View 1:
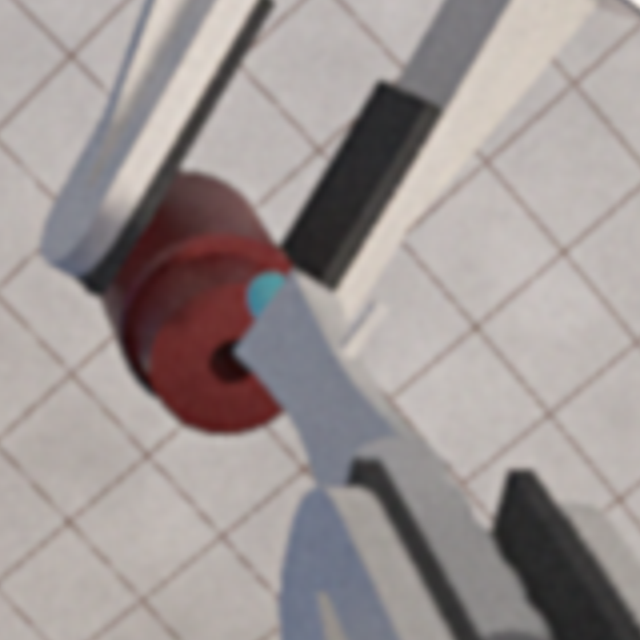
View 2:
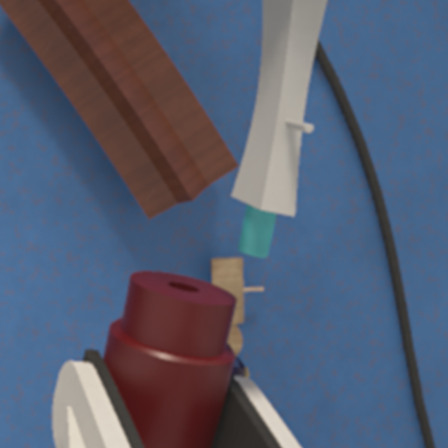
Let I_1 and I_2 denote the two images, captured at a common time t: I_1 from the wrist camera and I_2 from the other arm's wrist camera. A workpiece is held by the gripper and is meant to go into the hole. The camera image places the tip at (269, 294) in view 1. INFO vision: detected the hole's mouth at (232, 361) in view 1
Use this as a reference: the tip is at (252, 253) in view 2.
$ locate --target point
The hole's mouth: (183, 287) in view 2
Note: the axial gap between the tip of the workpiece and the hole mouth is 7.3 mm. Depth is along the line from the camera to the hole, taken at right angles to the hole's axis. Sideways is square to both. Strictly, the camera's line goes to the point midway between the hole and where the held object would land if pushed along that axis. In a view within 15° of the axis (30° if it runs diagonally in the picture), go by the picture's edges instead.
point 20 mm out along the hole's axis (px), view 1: (290, 477)
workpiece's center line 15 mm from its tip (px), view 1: (318, 376)
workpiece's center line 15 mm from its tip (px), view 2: (275, 130)
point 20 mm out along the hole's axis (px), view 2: (209, 134)
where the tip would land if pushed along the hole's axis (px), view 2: (240, 311)
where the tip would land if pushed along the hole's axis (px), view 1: (247, 259)
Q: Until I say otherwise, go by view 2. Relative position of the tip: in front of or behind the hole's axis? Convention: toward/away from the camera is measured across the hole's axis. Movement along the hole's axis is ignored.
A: in front
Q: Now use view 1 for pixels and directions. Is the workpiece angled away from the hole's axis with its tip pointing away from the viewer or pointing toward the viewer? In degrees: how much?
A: 0.8 degrees away
